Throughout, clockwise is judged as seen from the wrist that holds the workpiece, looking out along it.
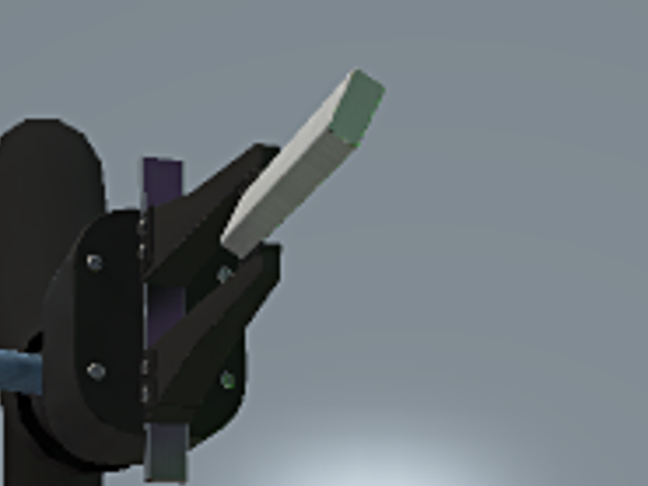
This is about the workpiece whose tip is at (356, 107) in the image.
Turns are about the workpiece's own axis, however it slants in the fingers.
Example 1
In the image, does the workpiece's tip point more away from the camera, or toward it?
Toward
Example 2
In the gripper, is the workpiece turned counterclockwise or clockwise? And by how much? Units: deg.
Counterclockwise, 26.3°
